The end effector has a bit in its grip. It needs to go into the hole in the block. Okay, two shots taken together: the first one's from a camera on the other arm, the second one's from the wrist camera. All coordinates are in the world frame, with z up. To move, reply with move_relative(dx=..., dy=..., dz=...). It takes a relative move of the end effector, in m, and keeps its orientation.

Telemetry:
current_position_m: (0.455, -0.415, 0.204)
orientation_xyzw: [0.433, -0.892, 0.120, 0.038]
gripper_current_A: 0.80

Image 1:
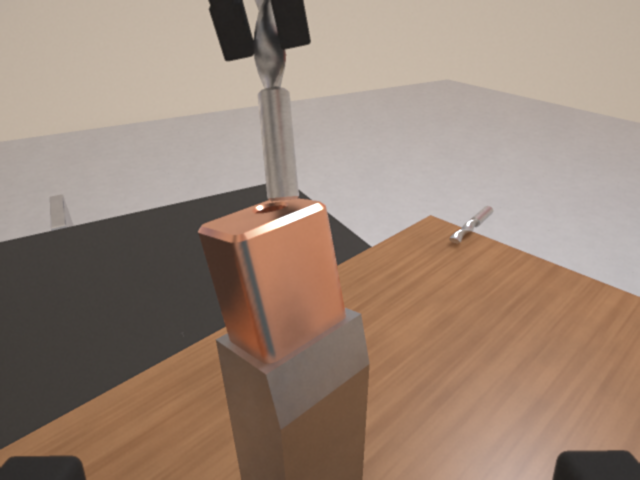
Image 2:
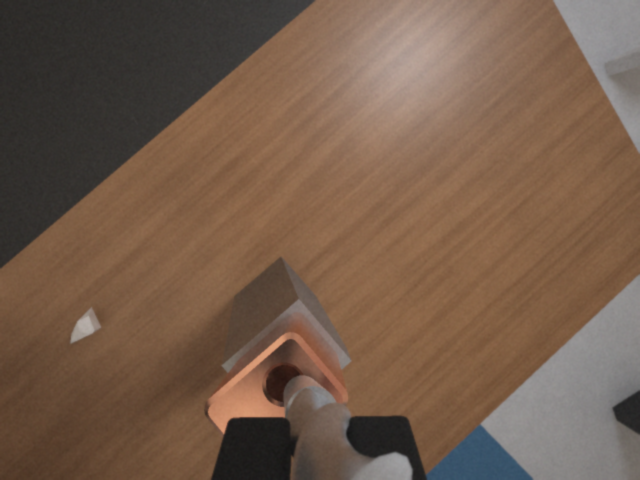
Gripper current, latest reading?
0.80 A
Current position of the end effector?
(0.455, -0.415, 0.204)
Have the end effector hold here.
move_relative(dx=0.000, dy=0.000, dz=0.000)
